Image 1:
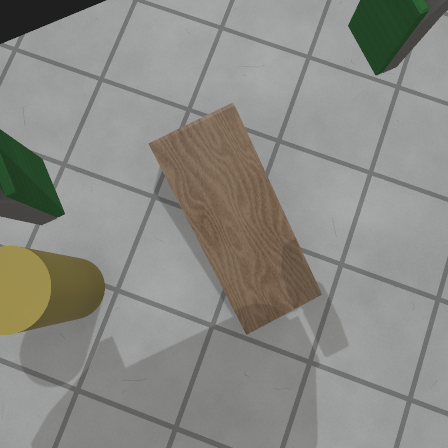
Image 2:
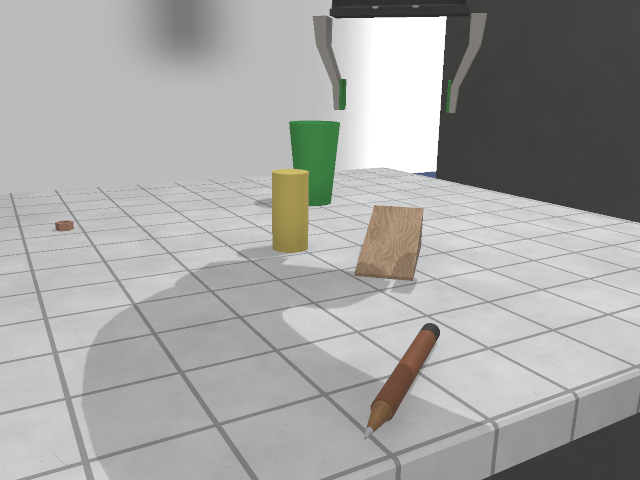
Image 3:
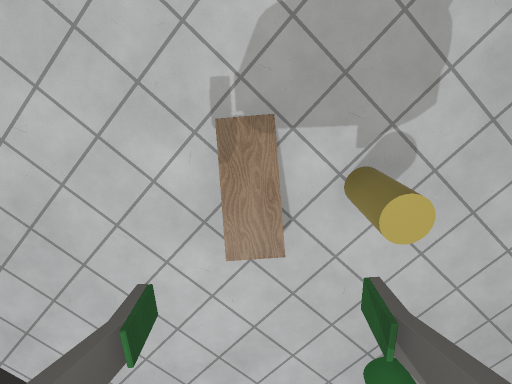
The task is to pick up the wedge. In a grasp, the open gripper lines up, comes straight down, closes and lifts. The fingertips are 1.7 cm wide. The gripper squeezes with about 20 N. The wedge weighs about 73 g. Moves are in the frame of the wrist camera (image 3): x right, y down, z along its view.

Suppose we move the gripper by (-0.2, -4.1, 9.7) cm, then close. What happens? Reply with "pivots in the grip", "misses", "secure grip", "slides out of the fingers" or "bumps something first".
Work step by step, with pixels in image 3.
Open fingertips: (196, 201) and (312, 197)
Their height above the table: 3.0 cm
Way in: clear.
Between the pads: nothing. They close 0.3 cm short of it.
Answer: misses
